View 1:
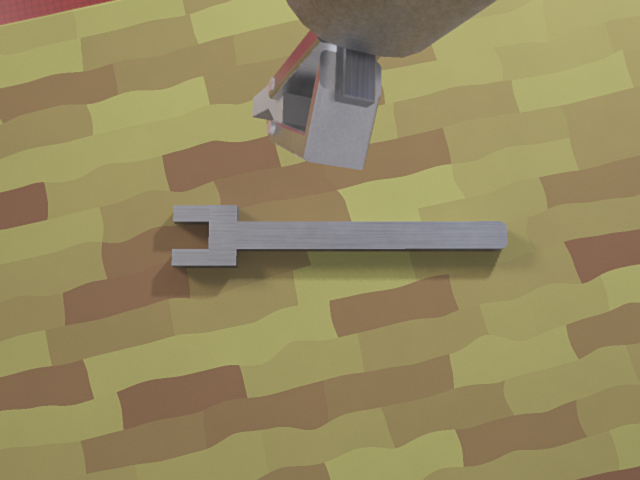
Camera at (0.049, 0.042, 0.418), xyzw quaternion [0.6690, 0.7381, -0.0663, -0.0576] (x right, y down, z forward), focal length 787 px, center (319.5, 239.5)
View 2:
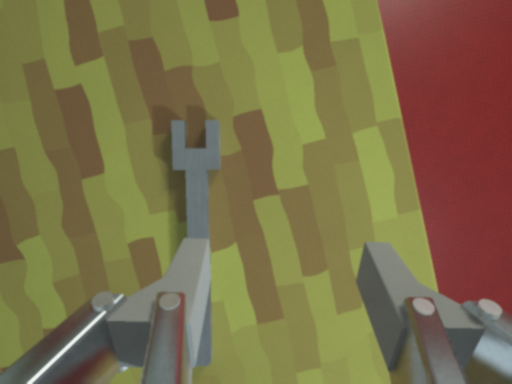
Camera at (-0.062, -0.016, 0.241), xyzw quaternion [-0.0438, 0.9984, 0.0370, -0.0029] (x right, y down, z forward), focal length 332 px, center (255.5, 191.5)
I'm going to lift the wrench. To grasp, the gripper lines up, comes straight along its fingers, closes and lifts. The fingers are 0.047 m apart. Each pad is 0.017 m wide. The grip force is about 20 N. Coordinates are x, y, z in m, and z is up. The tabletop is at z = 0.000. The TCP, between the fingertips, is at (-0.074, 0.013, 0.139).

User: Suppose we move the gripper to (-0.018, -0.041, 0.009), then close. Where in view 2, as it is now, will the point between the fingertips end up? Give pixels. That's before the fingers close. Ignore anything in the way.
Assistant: (194, 125)

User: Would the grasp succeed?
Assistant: Yes

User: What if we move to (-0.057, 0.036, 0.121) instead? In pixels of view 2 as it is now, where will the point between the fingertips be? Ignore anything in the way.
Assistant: (228, 305)

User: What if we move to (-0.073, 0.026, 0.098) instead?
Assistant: (271, 263)
